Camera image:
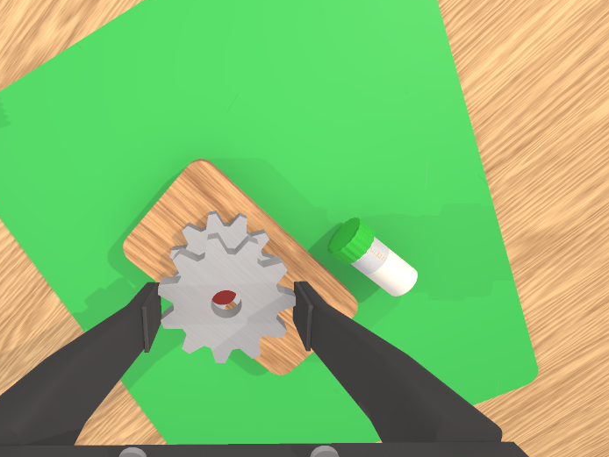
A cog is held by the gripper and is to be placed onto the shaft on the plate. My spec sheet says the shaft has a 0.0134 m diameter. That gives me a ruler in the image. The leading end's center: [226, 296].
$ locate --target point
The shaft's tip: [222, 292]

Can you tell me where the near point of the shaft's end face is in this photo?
[222, 279]
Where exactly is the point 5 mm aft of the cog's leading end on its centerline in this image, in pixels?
[226, 300]
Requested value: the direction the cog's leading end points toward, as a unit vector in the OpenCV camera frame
[-0.01, -0.34, 0.94]
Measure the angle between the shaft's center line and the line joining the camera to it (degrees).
24 degrees
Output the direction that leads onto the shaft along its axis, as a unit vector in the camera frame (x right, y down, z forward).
[-0.01, -0.34, 0.94]
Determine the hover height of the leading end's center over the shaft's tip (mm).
6.4 mm
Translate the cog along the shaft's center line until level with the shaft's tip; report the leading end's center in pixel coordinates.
[226, 290]
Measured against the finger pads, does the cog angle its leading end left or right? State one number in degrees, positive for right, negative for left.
0
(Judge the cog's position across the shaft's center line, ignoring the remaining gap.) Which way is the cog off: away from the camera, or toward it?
toward
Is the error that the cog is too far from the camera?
No
